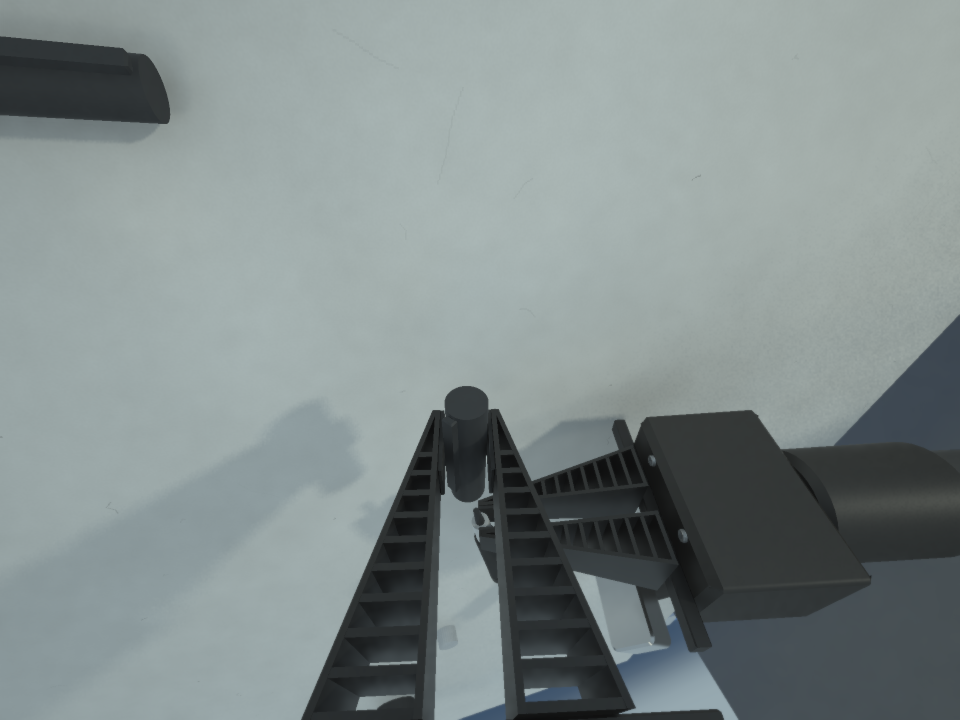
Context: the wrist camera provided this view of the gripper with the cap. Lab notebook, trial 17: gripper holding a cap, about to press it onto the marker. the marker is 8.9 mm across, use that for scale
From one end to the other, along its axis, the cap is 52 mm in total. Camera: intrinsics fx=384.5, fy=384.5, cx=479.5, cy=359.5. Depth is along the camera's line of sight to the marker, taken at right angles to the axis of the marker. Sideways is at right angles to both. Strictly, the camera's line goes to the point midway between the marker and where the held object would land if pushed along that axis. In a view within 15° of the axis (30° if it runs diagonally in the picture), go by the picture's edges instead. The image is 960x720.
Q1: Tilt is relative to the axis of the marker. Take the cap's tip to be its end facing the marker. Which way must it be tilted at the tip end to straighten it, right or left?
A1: right
